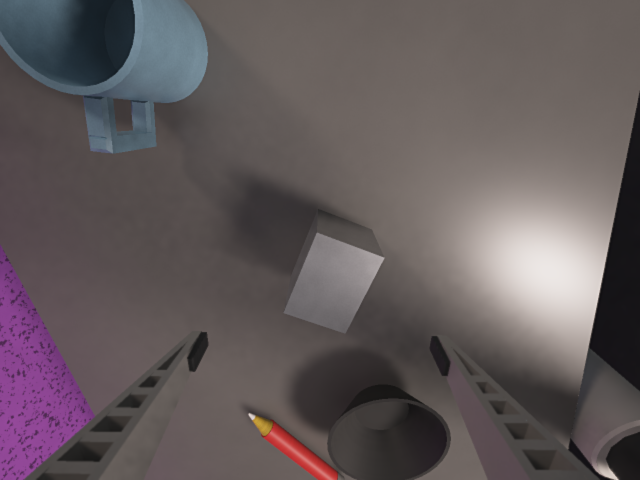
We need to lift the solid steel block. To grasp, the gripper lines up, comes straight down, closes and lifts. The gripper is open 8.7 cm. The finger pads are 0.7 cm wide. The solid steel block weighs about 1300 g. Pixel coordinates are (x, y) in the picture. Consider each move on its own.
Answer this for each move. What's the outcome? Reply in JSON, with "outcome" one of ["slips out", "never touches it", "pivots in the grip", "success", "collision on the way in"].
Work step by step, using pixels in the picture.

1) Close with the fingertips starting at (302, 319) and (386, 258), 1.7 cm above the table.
Way in: clear.
The fingers overlap it by 3.8 cm from their tips.
They meet a corner or a slope.
That's too steep for friction to hold.
Answer: {"outcome": "slips out"}

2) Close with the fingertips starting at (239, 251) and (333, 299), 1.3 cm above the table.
Way in: a finger hits the solid steel block at (339, 329).
Answer: {"outcome": "collision on the way in"}
